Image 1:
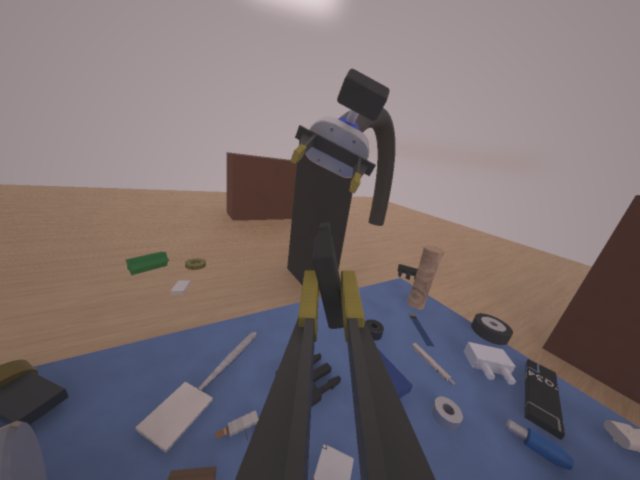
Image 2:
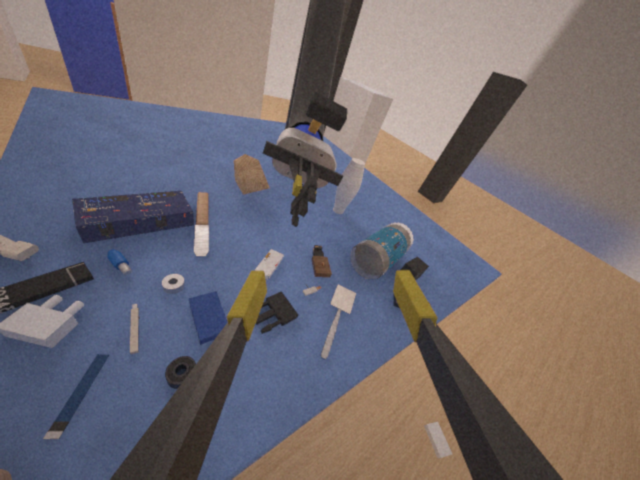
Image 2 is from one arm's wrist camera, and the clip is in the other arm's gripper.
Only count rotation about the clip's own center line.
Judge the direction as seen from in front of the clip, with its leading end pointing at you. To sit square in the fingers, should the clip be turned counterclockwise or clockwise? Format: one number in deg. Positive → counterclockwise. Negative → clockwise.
10
